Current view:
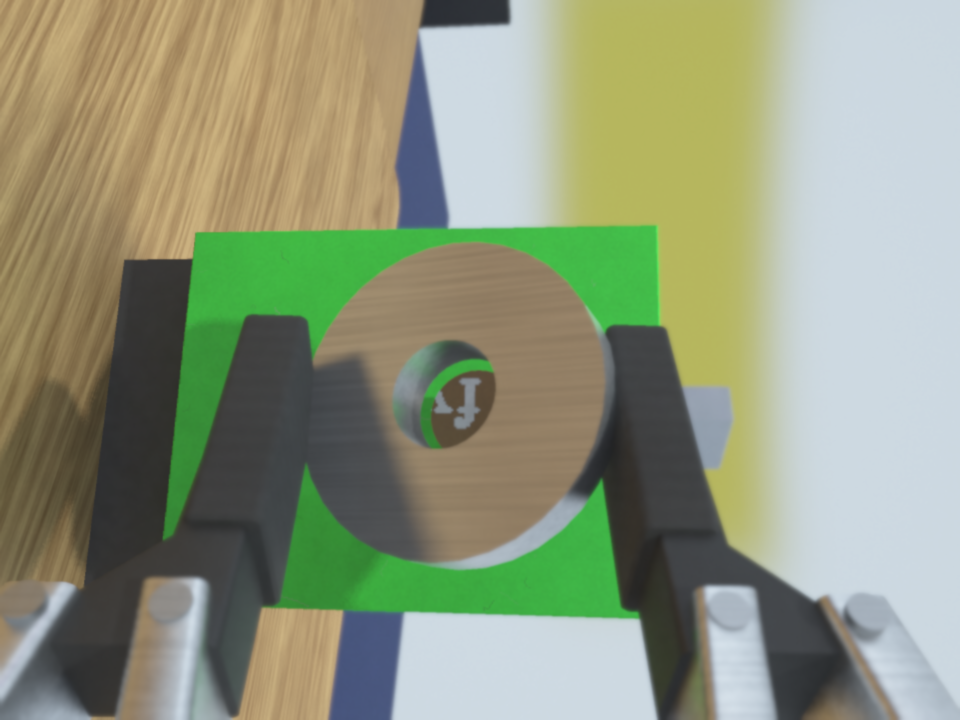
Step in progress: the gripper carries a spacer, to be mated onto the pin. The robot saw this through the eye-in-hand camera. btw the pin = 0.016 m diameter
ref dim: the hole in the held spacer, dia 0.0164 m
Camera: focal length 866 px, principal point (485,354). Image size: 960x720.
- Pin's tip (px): (477,416)
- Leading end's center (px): (468,410)
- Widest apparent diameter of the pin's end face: 95 px
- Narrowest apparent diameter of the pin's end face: 92 px
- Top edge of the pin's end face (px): (477,370)
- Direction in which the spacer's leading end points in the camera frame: [0.37, 0.31, 0.87]
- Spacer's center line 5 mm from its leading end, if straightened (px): (464,404)
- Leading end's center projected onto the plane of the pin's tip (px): (477,423)
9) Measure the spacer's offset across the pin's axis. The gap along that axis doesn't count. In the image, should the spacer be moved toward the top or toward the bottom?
Top
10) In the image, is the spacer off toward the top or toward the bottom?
Bottom
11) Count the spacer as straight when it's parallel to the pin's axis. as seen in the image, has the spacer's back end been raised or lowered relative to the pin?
it's been raised.
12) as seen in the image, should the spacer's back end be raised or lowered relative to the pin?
it should be lowered.
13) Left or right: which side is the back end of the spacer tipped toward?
Left
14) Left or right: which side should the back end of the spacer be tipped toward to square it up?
Right
